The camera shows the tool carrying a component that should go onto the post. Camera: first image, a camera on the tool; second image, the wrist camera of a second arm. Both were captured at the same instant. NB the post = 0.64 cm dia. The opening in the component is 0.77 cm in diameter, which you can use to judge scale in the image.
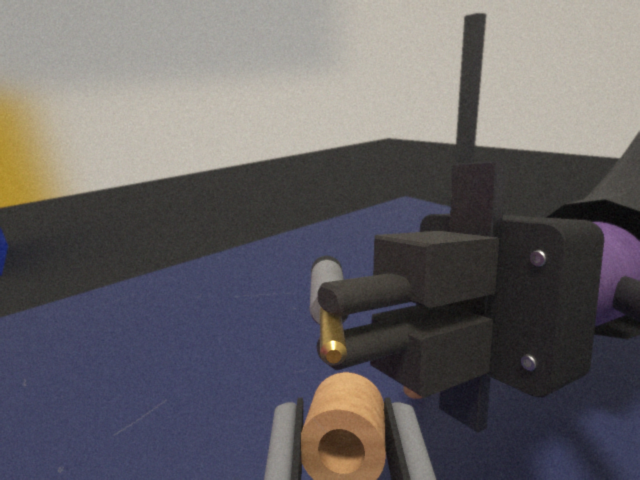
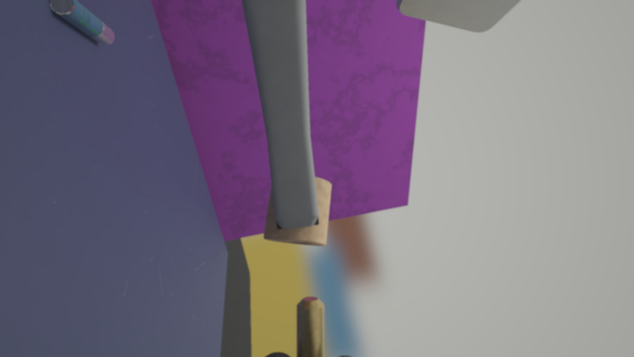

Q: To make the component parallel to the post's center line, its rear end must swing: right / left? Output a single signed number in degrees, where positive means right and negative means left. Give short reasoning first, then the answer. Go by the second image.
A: Leading end at (294, 242)
10 mm back along its center line: (299, 199)
If it were straight, that would be at (294, 198)
The difference has a component of 4.9 px right
At about 4.29 px/mm, that's 4.9 / 4.29 = 1.1 mm
Its rear end leans asin(1.1 / 10) = 6° that way, so its leading end points left
Answer: -6
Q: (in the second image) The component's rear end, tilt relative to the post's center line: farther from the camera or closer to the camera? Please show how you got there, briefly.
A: If it were straight, the component would be seen about 84° from end-on
It's seen about 93° from end-on
Its rear end leans 93 - 84 = 9° farther from the camera, so its leading end points closer to the camera
Answer: Farther
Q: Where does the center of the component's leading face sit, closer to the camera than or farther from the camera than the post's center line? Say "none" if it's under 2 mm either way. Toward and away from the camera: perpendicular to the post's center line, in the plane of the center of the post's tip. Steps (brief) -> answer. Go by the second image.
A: The second image: leading end at (294, 242), post at (310, 298)
The first image: leading end at (348, 406), post at (333, 356)
Let g be the gap along the axis, d the offset away from the second image's camera, and s the offset to the right in the second image
s ≈ -3.7 mm
In the second image it looks 11.9 mm out along the axis: 0.96 g + 0.28 d + 0.01 s = 11.9
In the first image it looks 2.1 mm across the axis (right is positive): -1.0 d + 0.1 s = 2.1
Solving: g = 13.2 mm, d = -2.5 mm
Answer: Closer
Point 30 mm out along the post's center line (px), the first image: (342, 454)
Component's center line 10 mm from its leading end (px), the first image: (343, 436)
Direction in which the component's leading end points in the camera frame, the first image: [0.16, -0.09, 0.98]
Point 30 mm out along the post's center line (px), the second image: (310, 170)
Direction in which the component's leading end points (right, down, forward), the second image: [-0.10, 0.96, -0.26]
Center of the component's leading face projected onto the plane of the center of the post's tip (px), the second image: (294, 302)
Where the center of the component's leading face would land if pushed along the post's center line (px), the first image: (343, 370)
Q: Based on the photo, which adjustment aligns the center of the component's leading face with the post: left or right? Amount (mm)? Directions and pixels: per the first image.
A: Left, 2.0 mm
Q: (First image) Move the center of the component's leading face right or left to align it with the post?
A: Left
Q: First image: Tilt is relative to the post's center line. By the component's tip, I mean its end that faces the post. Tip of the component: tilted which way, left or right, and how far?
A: 9° to the right
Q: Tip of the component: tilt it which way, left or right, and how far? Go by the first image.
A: 9° to the left
